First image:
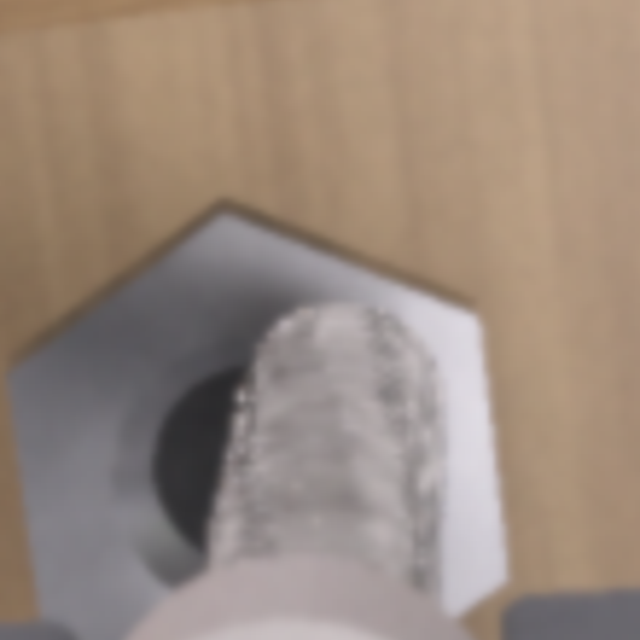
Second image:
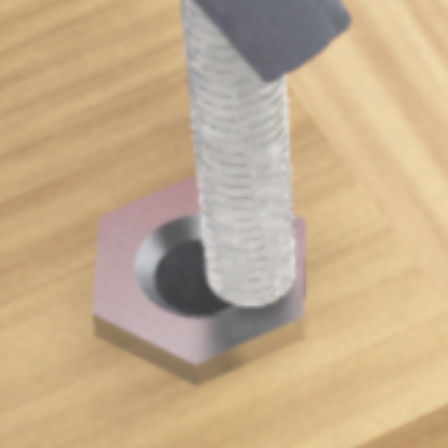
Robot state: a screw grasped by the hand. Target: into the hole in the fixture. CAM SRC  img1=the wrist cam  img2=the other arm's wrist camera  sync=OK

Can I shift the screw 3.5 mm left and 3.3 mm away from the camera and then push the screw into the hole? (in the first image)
No. Tilt the screw's tail end 4 degrees right, pivoting on its tip. Then make that move, and slide it straight in.
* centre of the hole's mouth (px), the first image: [258, 477]
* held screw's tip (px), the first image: [343, 397]
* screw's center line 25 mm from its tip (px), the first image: [319, 602]
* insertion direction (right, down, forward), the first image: [0.04, -0.22, 0.98]
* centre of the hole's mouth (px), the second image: [200, 266]
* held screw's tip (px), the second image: [251, 273]
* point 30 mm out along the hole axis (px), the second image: [189, 29]
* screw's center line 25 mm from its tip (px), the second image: [235, 66]
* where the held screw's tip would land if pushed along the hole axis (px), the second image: [251, 281]
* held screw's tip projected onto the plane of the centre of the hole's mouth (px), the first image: [342, 389]

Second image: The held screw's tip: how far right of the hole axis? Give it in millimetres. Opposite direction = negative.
4.4

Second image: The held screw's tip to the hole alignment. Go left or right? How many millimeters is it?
left, 4.4 mm
